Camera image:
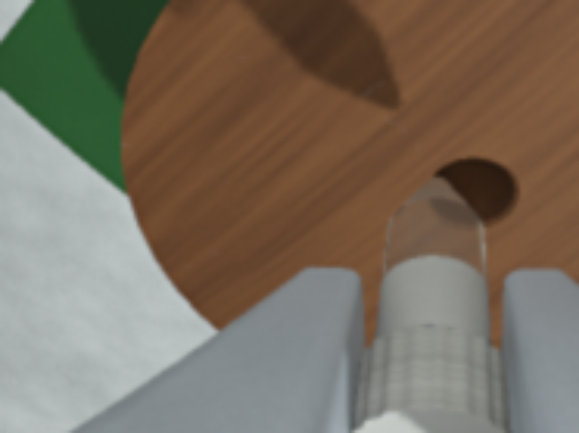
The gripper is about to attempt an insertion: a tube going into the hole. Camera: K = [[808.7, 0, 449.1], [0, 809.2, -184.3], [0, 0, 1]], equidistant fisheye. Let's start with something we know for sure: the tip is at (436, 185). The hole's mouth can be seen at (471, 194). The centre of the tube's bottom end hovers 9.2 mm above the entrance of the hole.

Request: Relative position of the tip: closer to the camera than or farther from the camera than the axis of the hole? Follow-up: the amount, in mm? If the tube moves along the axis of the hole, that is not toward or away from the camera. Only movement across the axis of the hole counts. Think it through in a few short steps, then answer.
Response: Tip at (436, 185), hole at (471, 194)
Gap along the axis ≈ 9.2 mm
Pushed straight in, it lands at (436, 144)
Its miss has a component of 51.8 px closer to the camera
Scale that way ≈ 5.67 px/mm
Offset = 51.8 / 5.67 = 9.1 mm
=> 9.1 mm closer

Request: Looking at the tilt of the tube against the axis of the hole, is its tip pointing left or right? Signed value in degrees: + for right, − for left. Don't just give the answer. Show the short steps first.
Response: Tip at (436, 185)
30 mm back along its center line: (432, 361)
If it were straight, that would be at (440, 368)
The difference has a component of 7.5 px left
At about 10.64 px/mm, that's 7.5 / 10.64 = 0.7 mm
Its tail end leans asin(0.7 / 30) = 1° that way, so its tip points right
=> +1

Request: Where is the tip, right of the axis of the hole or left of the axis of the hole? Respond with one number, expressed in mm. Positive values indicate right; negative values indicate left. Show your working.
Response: Tip at (436, 185), hole at (471, 194)
Gap along the axis ≈ 9.2 mm
Pushed straight in, it lands at (436, 144)
Its miss has a component of 32.9 px left
Scale that way ≈ 7.32 px/mm
Offset = 32.9 / 7.32 = 4.5 mm
=> -4.5

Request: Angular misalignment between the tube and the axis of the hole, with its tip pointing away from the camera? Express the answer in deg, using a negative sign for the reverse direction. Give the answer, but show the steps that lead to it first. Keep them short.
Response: If it were straight, the tube would be seen about 38° from end-on
It's seen about 36° from end-on
Its tail end leans 38 - 36 = 2° closer to the camera, so its tip points farther from the camera
=> +2
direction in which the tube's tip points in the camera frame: [0.00, -0.17, 0.99]
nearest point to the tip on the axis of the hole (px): (474, 237)
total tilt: 3°
